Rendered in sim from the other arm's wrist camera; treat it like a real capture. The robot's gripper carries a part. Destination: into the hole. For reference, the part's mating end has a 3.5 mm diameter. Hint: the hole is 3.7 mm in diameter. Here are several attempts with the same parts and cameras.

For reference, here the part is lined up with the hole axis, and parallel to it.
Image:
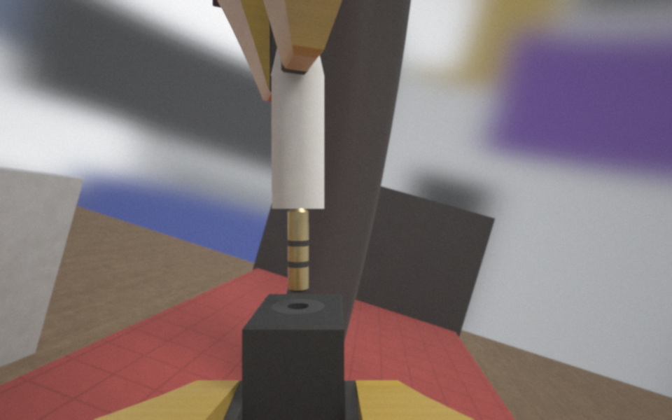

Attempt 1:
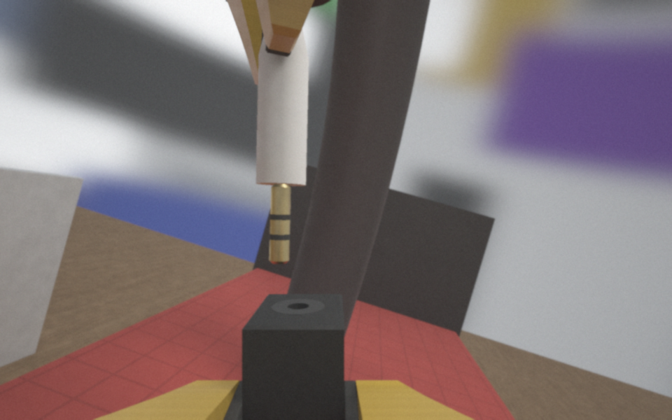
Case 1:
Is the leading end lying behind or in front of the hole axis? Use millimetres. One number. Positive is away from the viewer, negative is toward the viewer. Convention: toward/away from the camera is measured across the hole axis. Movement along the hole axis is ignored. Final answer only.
3.6
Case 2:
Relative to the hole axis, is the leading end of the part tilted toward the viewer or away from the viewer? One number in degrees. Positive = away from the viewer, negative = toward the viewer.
0
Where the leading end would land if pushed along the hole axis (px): x=279, y=301

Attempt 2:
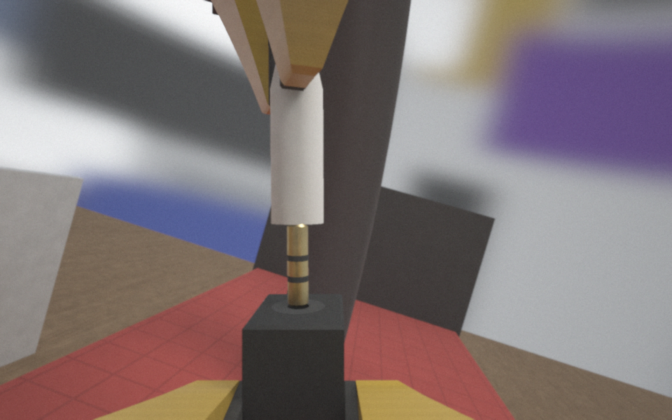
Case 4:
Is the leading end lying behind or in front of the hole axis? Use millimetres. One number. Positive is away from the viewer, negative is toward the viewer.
0.0
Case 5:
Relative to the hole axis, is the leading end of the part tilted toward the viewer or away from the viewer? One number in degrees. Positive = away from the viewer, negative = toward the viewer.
0
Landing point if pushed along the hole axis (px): x=298, y=306

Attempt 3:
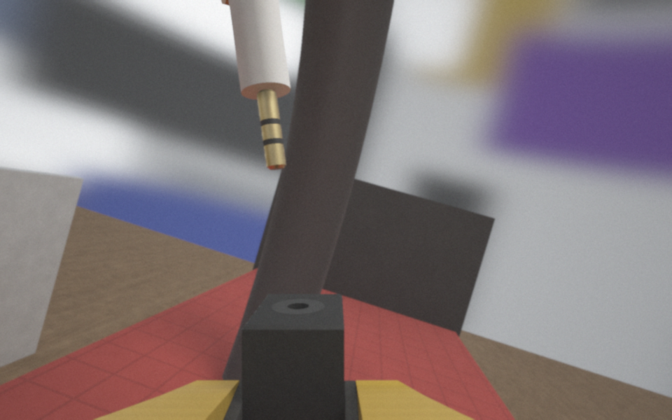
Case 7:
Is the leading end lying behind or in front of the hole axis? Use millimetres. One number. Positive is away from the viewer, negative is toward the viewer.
4.4
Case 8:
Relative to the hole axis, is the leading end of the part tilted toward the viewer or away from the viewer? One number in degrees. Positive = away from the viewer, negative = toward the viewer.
-2
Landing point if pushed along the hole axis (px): x=277, y=300

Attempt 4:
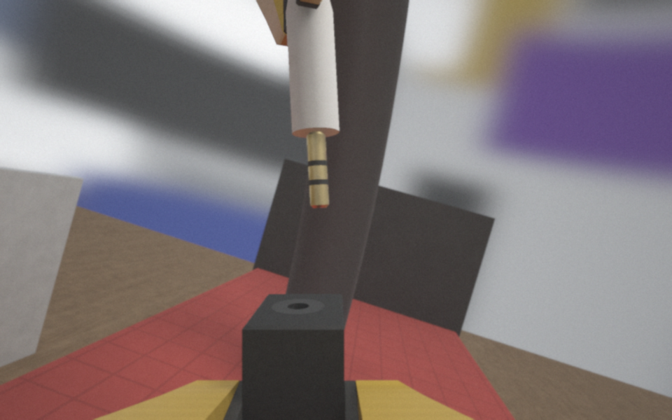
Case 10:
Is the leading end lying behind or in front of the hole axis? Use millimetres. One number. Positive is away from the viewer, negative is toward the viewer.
6.0
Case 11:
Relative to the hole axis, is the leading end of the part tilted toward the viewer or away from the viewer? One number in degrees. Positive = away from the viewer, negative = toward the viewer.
-1
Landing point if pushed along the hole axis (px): x=319, y=296

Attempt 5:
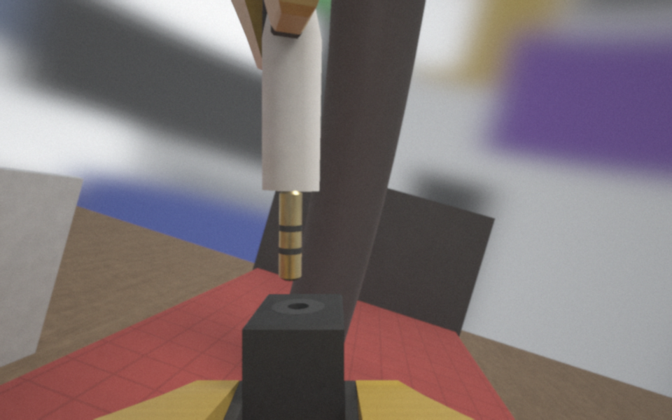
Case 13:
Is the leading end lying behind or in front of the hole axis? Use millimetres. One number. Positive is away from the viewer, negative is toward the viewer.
-4.0
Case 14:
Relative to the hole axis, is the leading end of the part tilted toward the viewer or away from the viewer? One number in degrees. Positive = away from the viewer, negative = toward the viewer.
4
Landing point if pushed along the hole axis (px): x=290, y=313

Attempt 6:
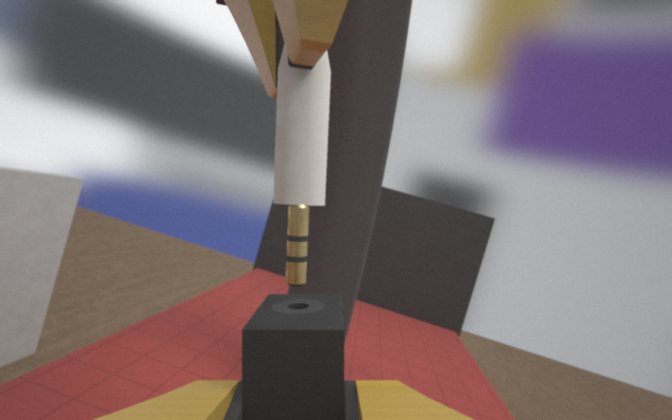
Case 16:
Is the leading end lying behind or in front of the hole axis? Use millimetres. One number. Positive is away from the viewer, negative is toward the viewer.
1.3
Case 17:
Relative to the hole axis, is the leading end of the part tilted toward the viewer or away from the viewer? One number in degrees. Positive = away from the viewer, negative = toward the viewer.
2
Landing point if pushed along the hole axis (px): x=295, y=304

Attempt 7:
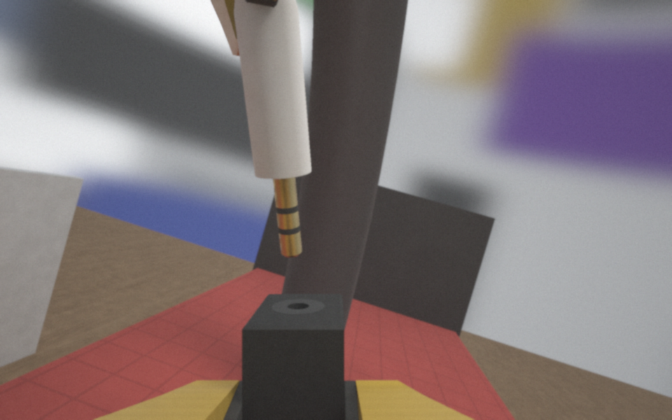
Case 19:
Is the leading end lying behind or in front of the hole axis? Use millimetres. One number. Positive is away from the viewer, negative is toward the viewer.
-0.2
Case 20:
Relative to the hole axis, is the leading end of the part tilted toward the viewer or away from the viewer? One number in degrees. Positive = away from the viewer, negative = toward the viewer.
16
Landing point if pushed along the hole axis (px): x=292, y=306
